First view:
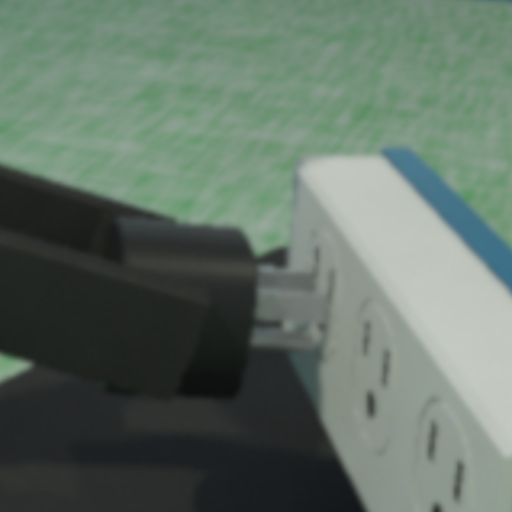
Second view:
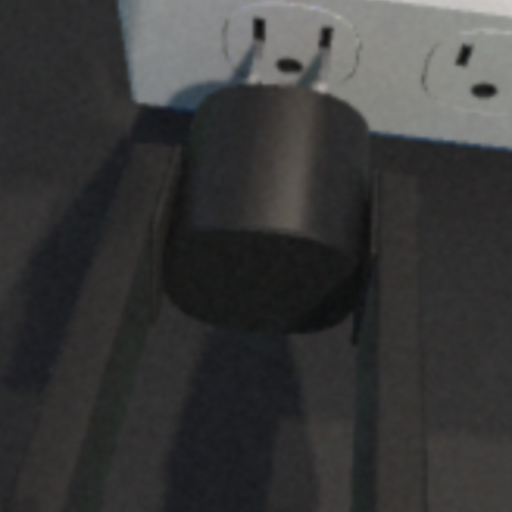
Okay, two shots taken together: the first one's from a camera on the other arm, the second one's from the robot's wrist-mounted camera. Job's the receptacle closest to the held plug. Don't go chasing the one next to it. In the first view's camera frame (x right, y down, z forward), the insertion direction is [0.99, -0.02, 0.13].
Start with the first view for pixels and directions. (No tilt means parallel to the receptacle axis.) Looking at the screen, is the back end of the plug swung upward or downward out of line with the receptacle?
upward
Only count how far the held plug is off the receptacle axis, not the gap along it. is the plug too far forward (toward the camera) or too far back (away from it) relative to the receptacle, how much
too far back, 1.9 mm
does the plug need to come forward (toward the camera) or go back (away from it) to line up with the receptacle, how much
forward, 1.9 mm
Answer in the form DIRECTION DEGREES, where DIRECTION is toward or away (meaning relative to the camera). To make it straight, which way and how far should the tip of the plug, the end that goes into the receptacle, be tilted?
toward 3
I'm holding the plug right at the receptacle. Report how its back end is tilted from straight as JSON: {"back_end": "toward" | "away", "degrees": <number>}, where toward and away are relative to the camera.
{"back_end": "toward", "degrees": 3}
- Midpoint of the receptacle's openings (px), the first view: (322, 293)
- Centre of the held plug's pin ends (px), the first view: (316, 318)
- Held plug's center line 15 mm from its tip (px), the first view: (250, 314)
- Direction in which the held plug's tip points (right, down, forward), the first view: [0.98, 0.07, 0.17]
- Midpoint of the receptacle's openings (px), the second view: (291, 49)
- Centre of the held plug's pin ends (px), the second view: (291, 70)
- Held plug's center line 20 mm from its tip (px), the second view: (279, 153)
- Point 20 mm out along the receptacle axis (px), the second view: (277, 138)
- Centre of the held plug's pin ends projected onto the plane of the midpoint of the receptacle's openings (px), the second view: (291, 65)
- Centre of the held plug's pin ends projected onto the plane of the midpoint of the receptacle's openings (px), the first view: (320, 318)
